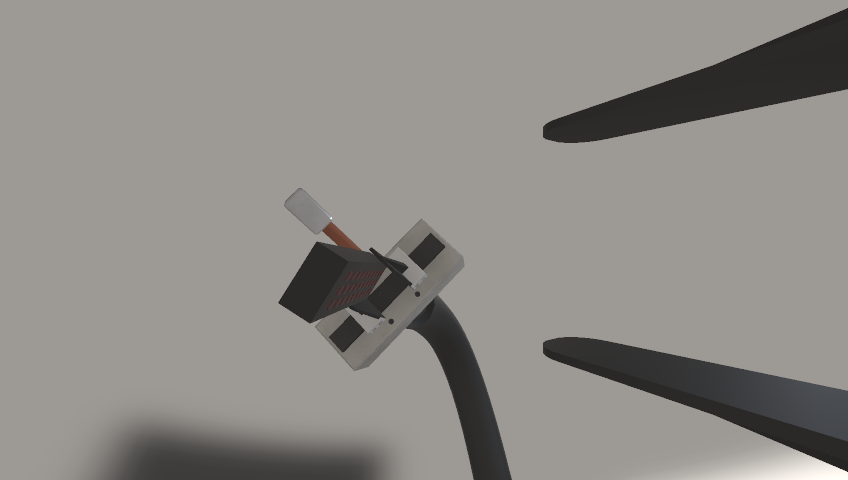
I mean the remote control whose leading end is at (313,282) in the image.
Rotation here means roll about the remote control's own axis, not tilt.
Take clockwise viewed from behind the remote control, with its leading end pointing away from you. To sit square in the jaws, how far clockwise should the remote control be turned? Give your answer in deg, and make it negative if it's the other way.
-12
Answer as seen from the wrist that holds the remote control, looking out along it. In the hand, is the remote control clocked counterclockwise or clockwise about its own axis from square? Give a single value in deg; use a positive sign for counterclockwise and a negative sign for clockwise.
-12
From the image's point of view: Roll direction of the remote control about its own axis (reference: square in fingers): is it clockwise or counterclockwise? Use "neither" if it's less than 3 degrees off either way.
counterclockwise
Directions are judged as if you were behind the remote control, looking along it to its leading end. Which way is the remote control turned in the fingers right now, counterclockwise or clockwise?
clockwise
